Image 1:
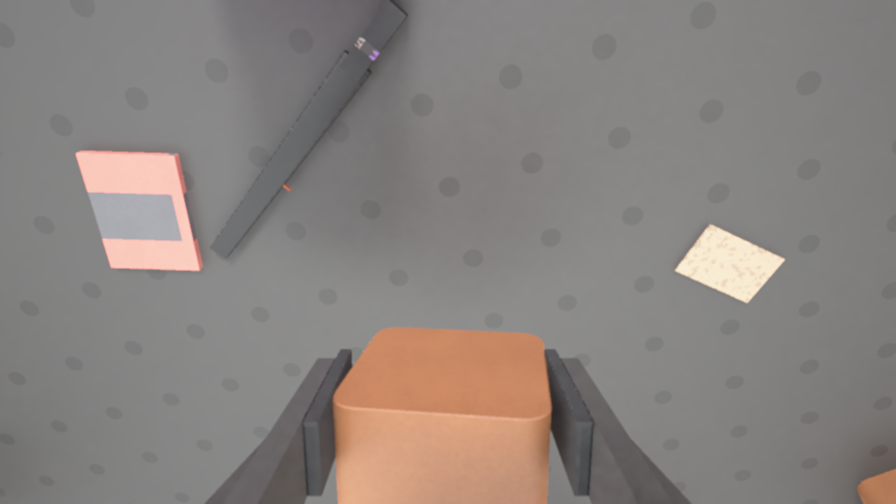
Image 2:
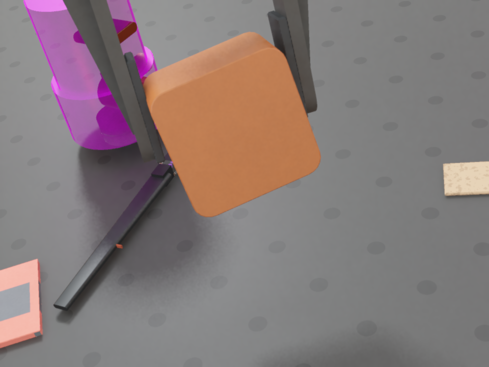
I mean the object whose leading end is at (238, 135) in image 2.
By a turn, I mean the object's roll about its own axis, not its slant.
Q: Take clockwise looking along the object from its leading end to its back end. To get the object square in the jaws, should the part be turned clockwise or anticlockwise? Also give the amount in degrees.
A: 7° clockwise

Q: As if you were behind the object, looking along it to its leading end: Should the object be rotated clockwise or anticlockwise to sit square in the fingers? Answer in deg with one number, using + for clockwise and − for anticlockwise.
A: -7

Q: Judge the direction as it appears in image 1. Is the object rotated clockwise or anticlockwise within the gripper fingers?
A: Clockwise

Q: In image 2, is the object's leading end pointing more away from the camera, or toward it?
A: Toward
